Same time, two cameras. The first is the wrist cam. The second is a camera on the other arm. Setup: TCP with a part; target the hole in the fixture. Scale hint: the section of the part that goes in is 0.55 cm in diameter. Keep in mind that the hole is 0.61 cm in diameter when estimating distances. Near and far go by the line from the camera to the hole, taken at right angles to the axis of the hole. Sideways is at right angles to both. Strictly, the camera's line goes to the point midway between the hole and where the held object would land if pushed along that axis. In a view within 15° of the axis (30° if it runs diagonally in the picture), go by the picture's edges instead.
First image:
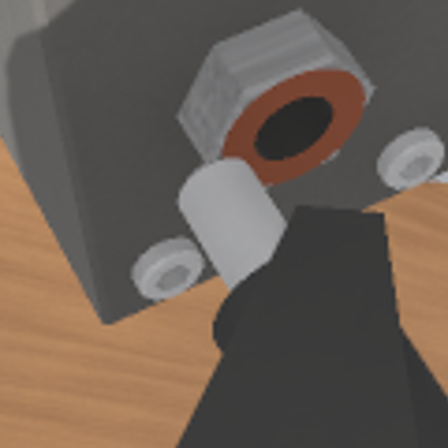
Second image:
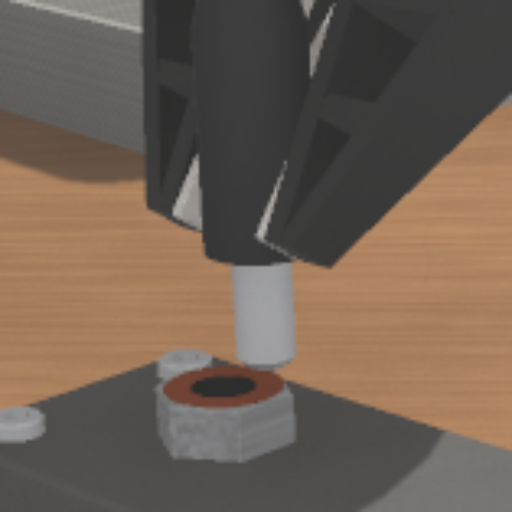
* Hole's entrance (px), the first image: [293, 128]
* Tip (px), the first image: [209, 179]
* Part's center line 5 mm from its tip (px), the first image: [242, 232]
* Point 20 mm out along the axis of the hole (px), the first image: [445, 351]
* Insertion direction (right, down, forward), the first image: [-0.45, -0.67, 0.58]
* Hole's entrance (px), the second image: [223, 386]
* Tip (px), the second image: [266, 363]
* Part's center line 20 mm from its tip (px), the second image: [255, 152]
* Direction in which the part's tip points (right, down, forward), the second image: [0.07, 0.95, 0.29]
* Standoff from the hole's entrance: 0 mm
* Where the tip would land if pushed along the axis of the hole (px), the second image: [266, 364]
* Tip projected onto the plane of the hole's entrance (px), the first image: [208, 177]
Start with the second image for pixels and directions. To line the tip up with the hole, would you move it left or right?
Left
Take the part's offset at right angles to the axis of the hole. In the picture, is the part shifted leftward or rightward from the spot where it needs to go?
It's shifted rightward.
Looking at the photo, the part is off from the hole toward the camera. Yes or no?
No
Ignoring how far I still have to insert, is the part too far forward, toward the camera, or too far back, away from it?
It's too far back.
